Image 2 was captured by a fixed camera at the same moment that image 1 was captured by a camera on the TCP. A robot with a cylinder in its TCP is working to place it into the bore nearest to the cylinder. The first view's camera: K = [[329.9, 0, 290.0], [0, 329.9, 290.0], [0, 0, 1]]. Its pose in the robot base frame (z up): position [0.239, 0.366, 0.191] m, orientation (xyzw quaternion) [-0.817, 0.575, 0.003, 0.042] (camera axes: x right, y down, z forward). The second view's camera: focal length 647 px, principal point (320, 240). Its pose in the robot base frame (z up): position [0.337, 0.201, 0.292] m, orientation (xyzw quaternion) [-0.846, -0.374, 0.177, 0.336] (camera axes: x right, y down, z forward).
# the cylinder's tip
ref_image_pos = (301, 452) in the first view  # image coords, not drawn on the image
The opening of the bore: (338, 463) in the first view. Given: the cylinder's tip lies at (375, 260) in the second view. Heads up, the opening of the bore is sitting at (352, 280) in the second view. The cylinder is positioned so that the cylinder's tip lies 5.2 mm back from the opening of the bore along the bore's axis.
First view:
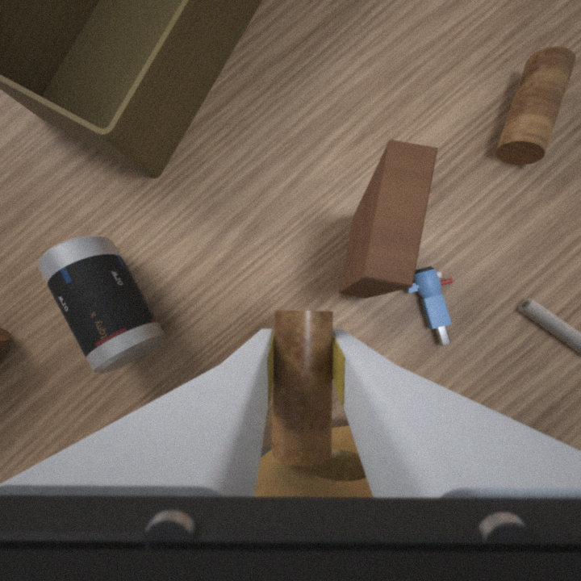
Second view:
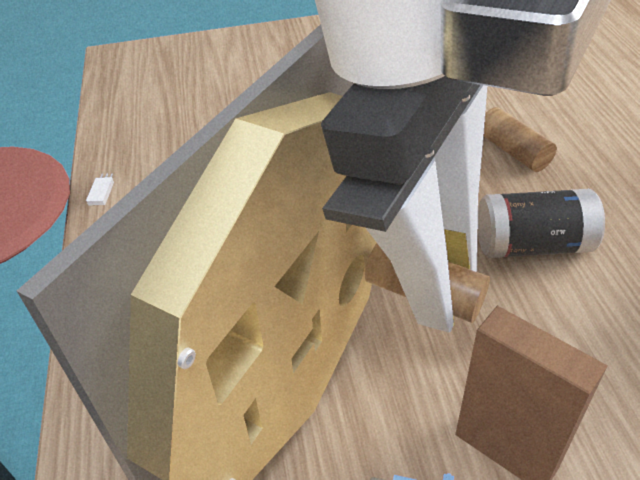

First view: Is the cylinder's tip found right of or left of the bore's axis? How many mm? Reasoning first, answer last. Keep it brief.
Tip at (301, 452), bore at (338, 463)
Gap along the axis ≈ 5.2 mm
Pushed straight in, it lands at (301, 466)
Its miss has a component of 37.1 px left
Scale that way ≈ 2.69 px/mm
Offset = 37.1 / 2.69 = 13.8 mm
Answer: 13.8 mm left
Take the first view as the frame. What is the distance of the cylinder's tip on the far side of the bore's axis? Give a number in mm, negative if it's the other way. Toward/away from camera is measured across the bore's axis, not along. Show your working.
The first view: tip at (301, 452), bore at (338, 463)
The second view: tip at (375, 260), bore at (352, 280)
Let g be the gap along the axis, d the offset away from the first view's camera, and s the offset to the right in the first view
s ≈ -13.8 mm
In the first view it looks 2.9 mm out along the axis: 0.92 g + 0.4 d + 0.02 s = 2.9
In the second view it looks -13.2 mm across the axis (down is positive): 0.64 d + 0.77 s = -13.2
Solving: g = 5.2 mm, d = -4.0 mm
Answer: -4.0
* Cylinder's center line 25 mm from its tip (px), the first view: (302, 383)
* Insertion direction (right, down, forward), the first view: [-0.02, 1.00, -0.07]
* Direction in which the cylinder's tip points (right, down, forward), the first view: [-0.02, 1.00, -0.07]
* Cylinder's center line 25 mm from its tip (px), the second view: (424, 278)
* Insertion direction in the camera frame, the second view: [-0.87, -0.33, 0.38]
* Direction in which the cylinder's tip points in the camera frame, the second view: [-0.87, -0.33, 0.38]
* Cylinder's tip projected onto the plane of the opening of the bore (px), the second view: (365, 256)
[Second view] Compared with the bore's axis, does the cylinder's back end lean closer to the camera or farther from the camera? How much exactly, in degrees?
0 degrees
